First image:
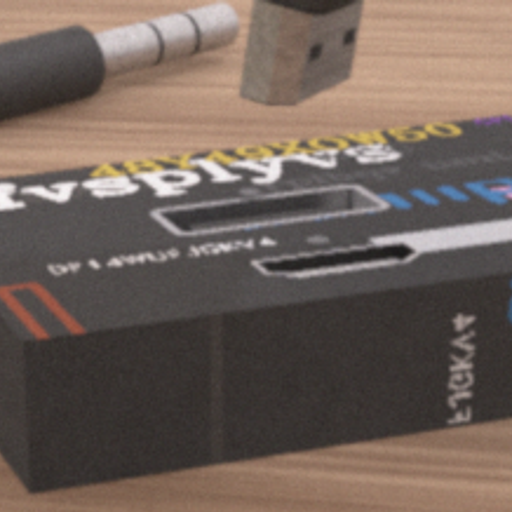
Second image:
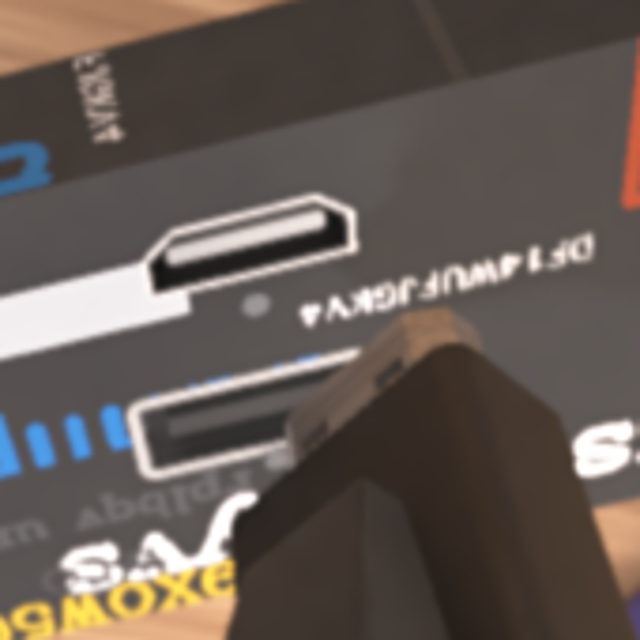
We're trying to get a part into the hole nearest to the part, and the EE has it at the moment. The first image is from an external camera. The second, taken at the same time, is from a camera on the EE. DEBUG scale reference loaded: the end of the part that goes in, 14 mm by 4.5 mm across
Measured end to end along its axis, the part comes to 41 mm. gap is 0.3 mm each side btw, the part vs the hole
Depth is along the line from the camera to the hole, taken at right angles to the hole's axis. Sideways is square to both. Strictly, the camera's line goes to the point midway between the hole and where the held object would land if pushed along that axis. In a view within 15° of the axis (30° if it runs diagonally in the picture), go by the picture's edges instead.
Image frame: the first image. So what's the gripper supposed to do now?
Tilt the part's rear end 8° left and 4° to the far side, pivoting on its tip. Turn it 40° clockwise, as seen from its rear end. Move the part 3.7 mm right and 2.5 mm to the far side. Then slide it straight in.
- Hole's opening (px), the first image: x=340, y=260
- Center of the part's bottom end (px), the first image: x=300, y=86
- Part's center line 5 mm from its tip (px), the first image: x=310, y=29
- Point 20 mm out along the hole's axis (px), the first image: x=345, y=37
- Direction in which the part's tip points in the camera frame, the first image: [-0.09, 0.85, 0.51]
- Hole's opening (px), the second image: x=247, y=244
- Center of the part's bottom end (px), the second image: x=367, y=381
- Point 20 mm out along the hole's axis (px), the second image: x=312, y=446
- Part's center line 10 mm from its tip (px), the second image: x=390, y=485
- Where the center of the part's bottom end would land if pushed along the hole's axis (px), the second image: x=308, y=219
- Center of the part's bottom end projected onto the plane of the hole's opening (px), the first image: x=298, y=269
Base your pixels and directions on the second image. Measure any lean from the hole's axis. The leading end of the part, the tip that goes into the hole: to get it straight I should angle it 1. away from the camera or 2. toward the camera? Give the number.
2
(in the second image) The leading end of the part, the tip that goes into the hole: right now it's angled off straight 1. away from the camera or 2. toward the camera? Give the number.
1
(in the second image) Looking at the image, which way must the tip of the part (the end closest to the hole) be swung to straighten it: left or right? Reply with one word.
left
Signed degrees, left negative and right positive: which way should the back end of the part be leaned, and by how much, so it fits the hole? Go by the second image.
+5°
